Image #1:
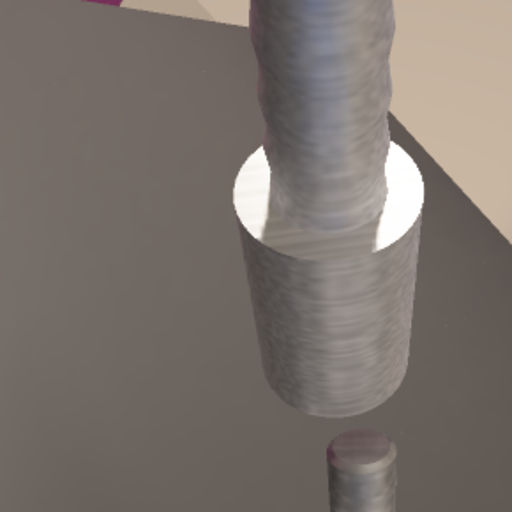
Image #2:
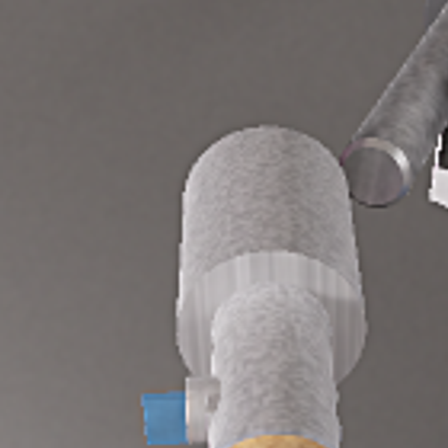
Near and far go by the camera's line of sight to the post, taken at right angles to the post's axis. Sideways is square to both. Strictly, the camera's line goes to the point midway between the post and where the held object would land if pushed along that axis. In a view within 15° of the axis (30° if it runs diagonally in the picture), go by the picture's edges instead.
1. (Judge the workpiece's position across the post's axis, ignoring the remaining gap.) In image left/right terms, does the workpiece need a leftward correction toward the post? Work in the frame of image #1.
No
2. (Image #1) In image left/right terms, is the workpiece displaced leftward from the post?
Yes
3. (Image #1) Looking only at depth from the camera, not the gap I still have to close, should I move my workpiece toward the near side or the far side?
Toward the near side.
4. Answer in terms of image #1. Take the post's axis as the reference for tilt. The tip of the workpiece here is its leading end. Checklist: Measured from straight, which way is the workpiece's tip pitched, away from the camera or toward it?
The tip is pitched 20.3° away from the camera.
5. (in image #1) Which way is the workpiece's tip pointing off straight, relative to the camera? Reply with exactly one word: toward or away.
away
